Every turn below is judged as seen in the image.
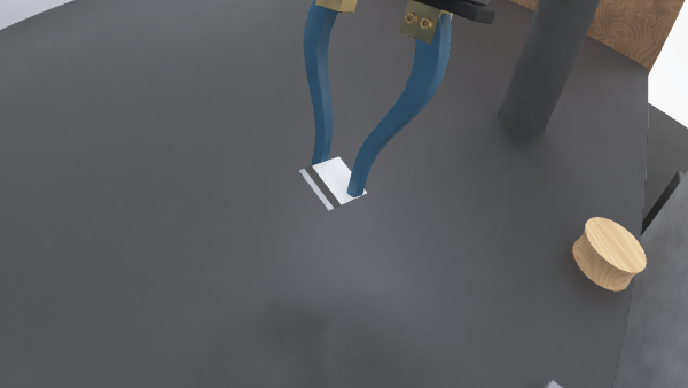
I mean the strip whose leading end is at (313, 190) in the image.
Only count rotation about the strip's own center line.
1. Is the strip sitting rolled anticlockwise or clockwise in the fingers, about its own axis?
Clockwise
